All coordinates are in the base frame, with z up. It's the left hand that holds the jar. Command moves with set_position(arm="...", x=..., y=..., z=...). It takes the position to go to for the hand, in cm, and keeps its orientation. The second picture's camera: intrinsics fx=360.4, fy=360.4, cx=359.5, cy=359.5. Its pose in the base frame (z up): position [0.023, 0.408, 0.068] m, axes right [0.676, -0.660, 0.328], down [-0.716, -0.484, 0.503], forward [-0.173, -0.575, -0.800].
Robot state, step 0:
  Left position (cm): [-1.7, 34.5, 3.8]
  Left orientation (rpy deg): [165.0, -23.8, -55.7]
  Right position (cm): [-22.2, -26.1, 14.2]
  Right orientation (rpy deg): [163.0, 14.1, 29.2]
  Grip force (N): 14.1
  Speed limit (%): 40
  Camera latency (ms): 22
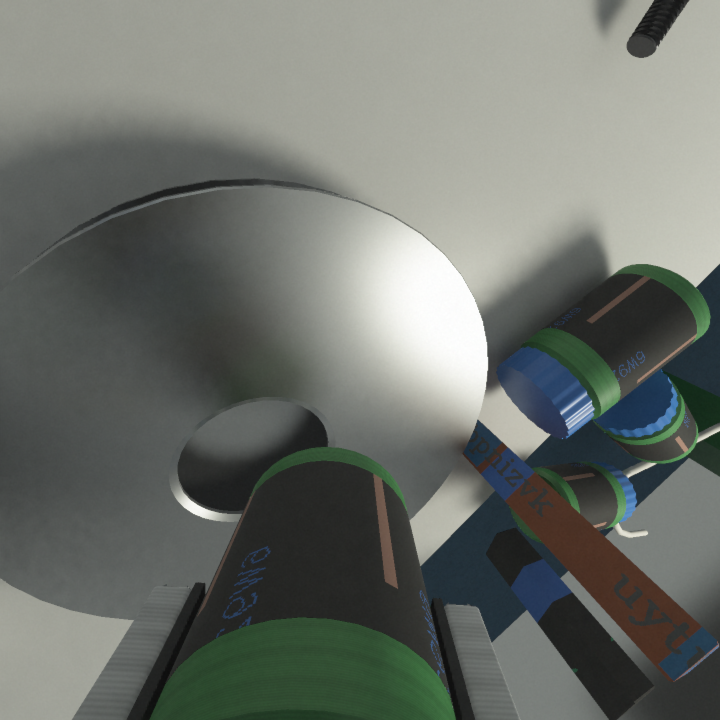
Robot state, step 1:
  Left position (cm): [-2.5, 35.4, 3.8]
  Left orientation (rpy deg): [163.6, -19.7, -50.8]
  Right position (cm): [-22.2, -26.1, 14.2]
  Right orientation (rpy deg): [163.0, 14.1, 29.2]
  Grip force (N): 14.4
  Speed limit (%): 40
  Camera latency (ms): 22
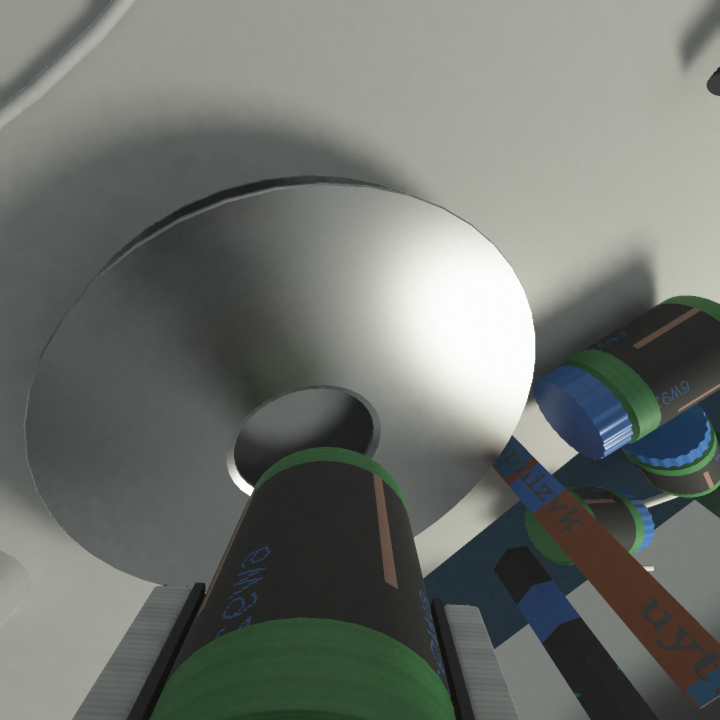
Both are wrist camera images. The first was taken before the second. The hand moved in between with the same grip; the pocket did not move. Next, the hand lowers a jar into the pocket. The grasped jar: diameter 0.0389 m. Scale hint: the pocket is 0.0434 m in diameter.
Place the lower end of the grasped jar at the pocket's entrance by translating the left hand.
set_position(arm="left", x=-2.6, y=35.3, z=1.4)
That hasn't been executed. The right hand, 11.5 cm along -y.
set_position(arm="right", x=-22.2, y=-37.6, z=14.2)
